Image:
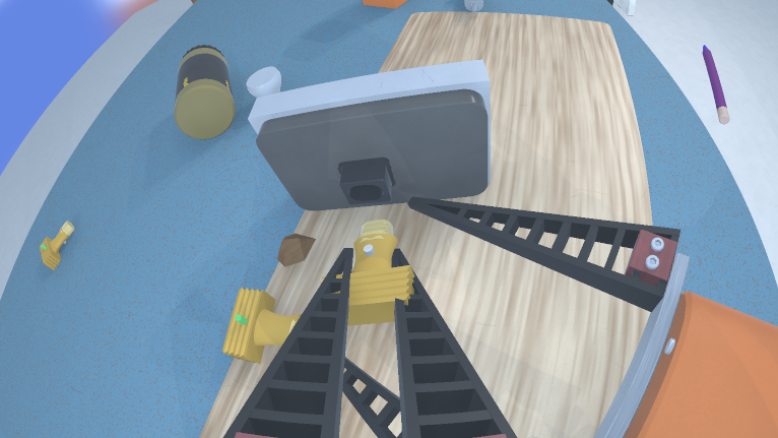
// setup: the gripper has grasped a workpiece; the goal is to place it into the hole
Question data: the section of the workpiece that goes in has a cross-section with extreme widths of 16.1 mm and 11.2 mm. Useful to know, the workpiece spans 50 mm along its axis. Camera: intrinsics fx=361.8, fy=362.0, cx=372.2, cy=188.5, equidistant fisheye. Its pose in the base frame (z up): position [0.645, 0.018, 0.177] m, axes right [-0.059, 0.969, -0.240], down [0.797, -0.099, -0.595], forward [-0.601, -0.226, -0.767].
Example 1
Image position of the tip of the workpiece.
[377, 227]

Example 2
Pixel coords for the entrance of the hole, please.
[365, 193]

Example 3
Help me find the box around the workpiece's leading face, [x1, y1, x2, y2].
[362, 219, 392, 236]

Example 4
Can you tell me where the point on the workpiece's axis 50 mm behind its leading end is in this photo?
[365, 313]

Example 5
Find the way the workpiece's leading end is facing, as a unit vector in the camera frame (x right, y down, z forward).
[0.10, -0.61, 0.78]

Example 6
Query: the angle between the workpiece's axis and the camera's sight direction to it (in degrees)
44°

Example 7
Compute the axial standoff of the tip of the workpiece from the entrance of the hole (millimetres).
18 mm

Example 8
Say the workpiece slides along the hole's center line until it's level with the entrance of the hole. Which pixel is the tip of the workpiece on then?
[379, 197]

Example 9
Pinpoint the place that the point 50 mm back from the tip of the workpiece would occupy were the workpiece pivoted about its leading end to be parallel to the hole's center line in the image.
[371, 326]

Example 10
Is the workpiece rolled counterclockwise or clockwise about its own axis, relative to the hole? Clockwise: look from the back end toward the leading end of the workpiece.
counterclockwise

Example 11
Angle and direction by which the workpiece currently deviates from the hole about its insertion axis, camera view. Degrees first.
6° counterclockwise

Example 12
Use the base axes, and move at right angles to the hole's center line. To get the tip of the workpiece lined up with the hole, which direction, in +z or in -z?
+z

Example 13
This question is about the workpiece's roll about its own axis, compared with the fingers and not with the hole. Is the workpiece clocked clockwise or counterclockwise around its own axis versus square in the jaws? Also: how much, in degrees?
counterclockwise, 19°

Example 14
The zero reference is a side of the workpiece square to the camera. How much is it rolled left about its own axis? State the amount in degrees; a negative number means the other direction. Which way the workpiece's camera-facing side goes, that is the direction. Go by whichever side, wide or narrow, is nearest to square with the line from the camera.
23

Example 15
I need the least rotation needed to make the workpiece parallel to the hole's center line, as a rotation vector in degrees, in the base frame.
[0, 15, -1]

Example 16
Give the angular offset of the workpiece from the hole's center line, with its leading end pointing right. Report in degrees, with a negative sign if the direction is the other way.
3

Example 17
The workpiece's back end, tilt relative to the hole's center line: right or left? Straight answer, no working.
left

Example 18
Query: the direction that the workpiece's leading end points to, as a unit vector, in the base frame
[-0.96, -0.02, -0.26]

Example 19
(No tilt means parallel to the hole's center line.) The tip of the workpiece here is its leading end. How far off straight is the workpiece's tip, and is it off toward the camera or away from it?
15°, away from the camera

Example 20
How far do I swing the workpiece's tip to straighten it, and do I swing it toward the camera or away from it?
15°, toward the camera

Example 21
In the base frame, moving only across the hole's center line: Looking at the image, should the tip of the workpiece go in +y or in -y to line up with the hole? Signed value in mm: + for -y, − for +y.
6

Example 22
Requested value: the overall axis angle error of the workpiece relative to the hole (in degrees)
15°
